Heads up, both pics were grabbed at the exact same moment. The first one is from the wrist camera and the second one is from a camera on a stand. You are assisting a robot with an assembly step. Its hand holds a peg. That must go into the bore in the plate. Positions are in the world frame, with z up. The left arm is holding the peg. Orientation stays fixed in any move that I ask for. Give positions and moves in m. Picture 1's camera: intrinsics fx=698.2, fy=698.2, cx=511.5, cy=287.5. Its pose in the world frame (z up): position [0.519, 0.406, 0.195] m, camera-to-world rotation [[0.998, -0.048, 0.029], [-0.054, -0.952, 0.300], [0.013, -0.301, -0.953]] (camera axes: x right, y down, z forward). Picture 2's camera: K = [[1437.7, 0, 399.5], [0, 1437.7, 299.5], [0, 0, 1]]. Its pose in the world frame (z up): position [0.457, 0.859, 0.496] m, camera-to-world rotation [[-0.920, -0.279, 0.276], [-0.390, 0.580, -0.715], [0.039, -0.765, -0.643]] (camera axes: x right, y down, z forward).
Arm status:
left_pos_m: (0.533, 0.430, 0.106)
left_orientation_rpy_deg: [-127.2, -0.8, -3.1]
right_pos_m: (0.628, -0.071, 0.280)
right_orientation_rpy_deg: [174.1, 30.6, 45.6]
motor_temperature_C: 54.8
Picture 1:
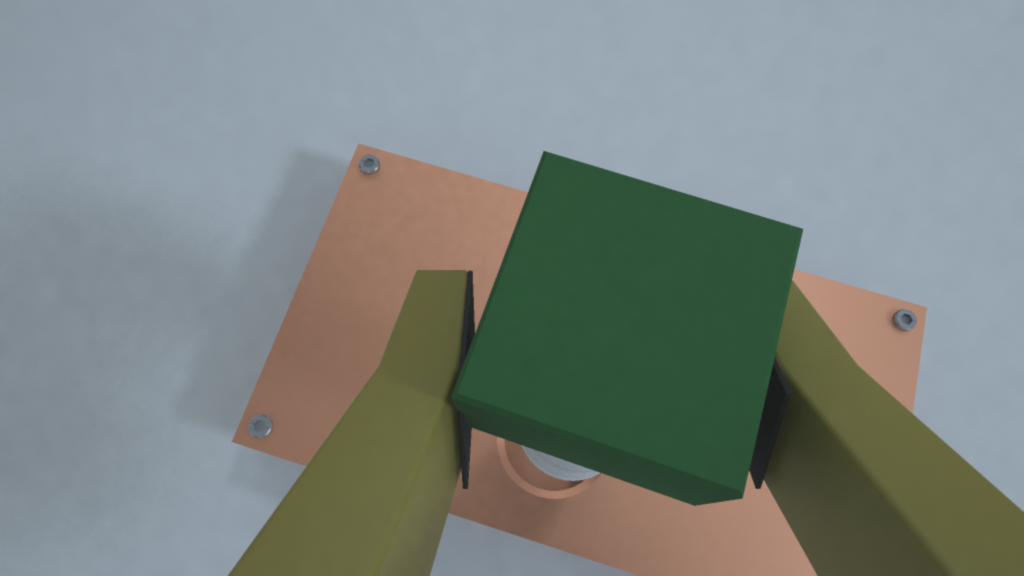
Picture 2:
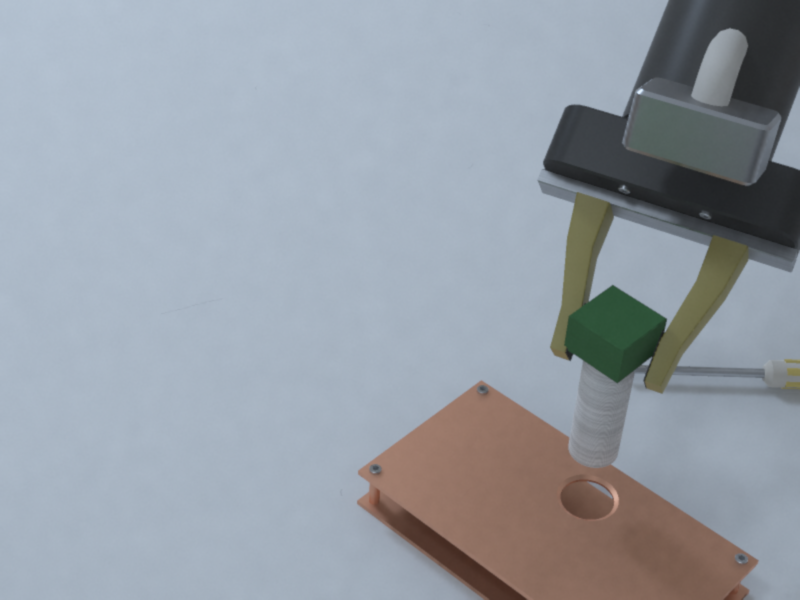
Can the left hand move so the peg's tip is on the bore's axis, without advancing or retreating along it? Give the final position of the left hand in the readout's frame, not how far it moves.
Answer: (0.532, 0.430, 0.106)
